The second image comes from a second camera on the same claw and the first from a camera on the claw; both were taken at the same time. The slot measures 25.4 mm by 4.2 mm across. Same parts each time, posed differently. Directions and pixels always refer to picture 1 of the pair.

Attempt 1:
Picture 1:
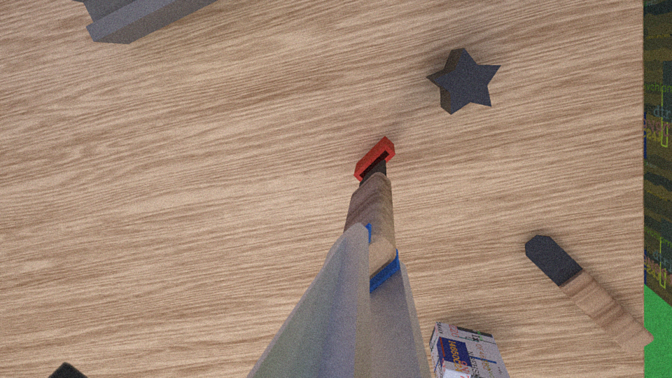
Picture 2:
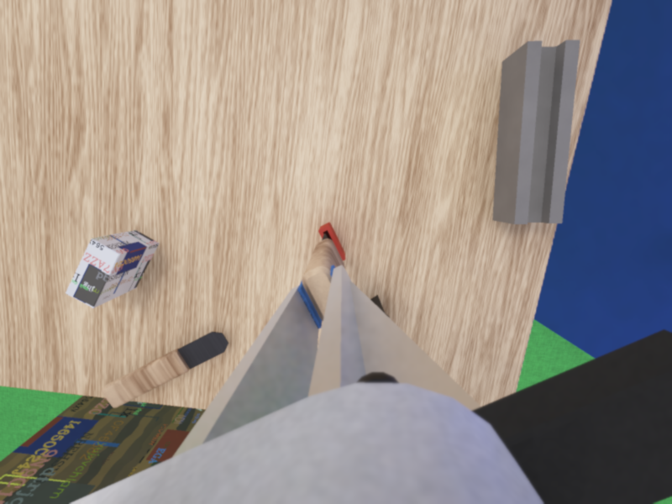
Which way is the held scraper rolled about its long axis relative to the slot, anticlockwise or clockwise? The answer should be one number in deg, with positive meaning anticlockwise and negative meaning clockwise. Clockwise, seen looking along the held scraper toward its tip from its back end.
0
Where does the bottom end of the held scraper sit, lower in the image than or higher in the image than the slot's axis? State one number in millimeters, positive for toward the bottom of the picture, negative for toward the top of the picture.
1
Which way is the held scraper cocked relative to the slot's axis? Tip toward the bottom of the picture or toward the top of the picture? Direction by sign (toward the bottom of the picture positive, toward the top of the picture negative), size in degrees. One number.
0
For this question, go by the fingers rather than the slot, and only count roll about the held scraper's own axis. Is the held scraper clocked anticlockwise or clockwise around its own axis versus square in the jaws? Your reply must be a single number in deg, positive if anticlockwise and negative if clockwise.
0
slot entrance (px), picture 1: [374, 164]
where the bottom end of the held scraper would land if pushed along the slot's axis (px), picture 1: [373, 165]
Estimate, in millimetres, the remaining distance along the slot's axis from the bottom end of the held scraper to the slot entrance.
Unclear at this size: probably 3 to 31 mm. A closer look would help.

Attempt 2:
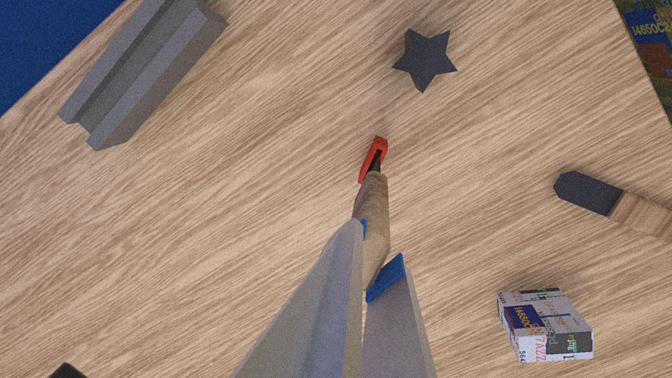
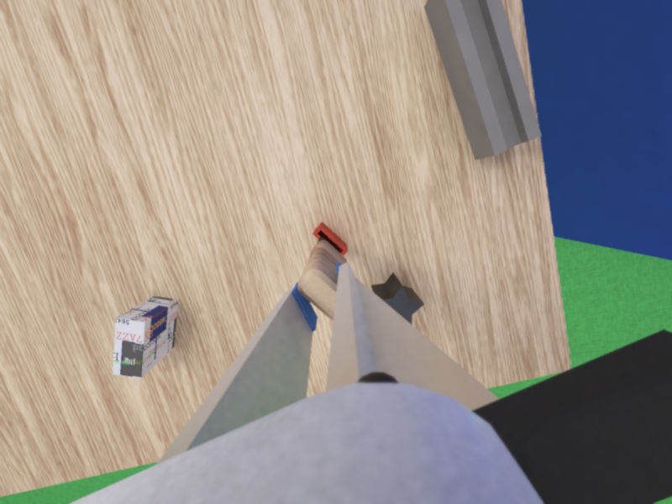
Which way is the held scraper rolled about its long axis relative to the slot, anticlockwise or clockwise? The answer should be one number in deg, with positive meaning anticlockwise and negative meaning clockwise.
0
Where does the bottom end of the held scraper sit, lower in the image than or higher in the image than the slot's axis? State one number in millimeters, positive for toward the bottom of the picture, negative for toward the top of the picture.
-1
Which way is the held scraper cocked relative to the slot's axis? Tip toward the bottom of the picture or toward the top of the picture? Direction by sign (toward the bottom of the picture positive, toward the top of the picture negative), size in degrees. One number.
0
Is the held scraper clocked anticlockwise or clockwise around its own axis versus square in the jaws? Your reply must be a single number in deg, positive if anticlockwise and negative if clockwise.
21
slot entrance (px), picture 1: [372, 165]
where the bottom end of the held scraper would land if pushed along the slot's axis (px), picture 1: [373, 164]
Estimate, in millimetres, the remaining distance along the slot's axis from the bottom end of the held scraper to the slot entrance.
Unclear at this size: probably 8 to 36 mm. A closer look would help.

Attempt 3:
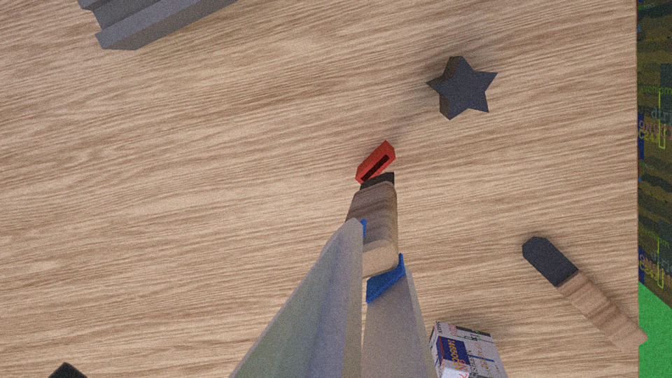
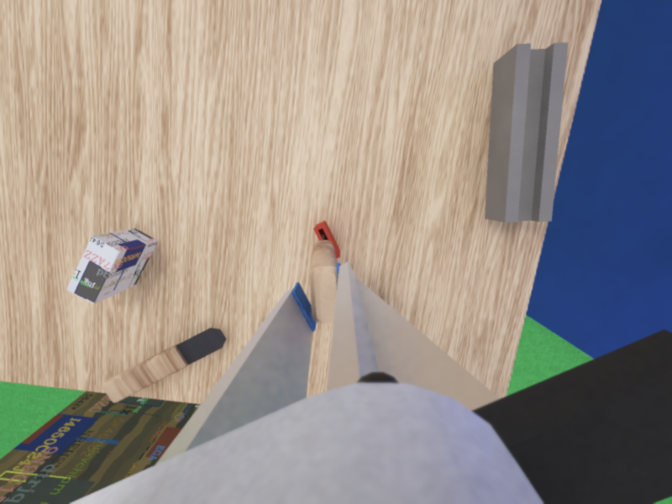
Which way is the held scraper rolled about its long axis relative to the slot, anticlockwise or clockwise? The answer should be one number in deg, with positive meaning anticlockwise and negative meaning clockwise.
-23
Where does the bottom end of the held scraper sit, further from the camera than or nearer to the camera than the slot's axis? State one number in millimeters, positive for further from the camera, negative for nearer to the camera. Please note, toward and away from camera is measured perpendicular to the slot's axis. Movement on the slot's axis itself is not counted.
1
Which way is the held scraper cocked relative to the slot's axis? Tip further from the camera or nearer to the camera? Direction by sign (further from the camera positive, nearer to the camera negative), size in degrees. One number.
2
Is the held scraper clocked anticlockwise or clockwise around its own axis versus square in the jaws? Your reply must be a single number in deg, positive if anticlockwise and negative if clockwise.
-23
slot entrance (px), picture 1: [375, 168]
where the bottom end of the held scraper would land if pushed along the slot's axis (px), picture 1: [378, 170]
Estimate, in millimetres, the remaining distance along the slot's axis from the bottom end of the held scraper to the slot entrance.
Unclear at this size: probably 10 to 39 mm. A closer look would help.

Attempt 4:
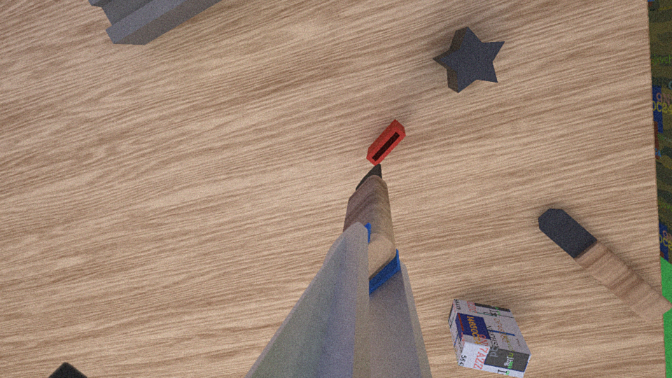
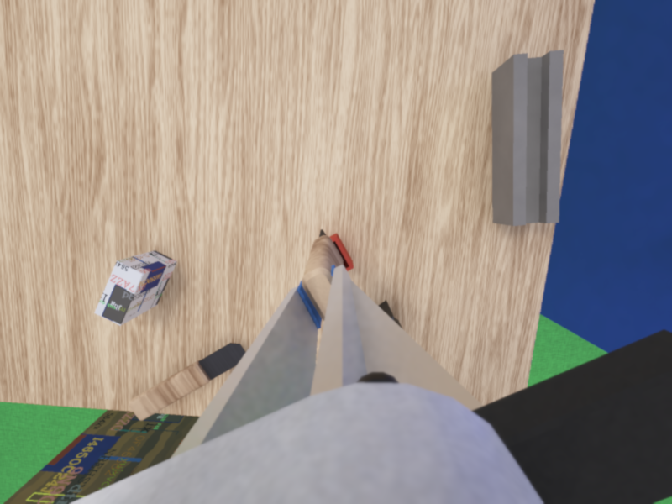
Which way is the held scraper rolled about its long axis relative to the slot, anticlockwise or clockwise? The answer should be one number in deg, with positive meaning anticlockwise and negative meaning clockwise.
-1
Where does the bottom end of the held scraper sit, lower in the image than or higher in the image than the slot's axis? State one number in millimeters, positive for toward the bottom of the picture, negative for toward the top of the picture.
14
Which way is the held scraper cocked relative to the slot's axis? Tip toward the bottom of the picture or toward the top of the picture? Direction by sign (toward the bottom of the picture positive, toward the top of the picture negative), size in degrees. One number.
3
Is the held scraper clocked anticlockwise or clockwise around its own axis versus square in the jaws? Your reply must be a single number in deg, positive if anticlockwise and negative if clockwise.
3
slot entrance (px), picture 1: [385, 146]
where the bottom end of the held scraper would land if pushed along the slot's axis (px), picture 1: [369, 164]
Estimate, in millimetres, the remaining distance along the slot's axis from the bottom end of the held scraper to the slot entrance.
Unclear at this size: probably 17 to 46 mm. A closer look would help.
